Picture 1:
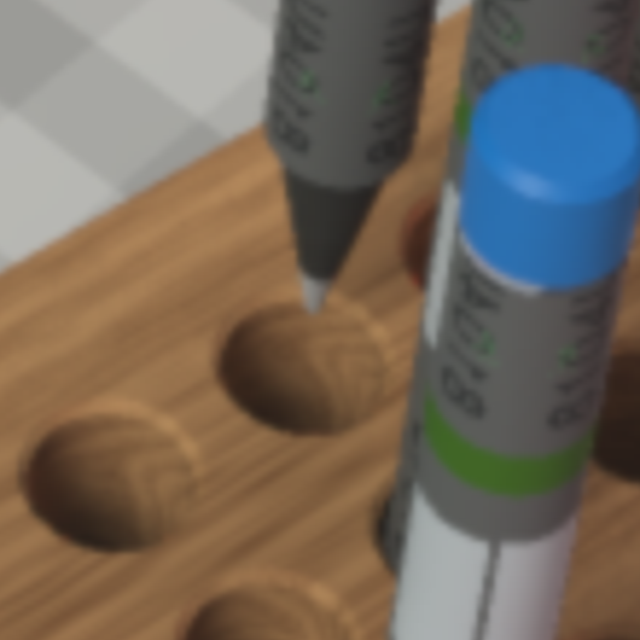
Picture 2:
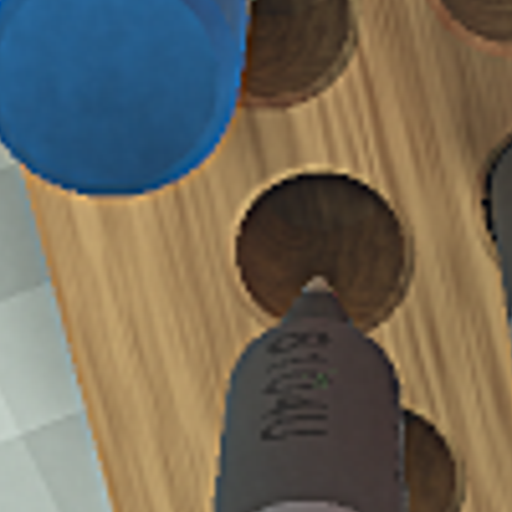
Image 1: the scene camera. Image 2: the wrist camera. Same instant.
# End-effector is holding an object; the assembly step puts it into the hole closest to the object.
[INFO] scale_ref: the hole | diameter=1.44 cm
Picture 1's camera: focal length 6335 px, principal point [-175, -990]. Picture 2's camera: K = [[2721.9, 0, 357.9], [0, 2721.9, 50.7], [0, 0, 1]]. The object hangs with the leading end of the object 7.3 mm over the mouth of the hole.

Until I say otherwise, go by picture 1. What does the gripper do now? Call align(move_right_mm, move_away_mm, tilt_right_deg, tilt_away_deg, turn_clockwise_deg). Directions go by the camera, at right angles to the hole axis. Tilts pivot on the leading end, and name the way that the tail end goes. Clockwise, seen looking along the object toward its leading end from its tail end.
align(-0.1, -0.1, 0, 0, 0)
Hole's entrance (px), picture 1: [304, 360]
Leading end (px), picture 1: [313, 307]
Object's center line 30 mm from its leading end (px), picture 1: [346, 80]
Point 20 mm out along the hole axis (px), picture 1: [325, 213]
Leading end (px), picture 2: [318, 284]
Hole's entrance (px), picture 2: [319, 255]
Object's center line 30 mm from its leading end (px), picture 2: [312, 433]
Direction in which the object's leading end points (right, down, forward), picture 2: [0.00, -0.27, 0.96]
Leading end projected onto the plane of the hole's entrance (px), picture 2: [319, 253]
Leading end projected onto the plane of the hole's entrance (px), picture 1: [306, 360]

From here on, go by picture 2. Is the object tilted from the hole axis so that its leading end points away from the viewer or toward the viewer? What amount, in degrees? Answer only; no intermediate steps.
0°
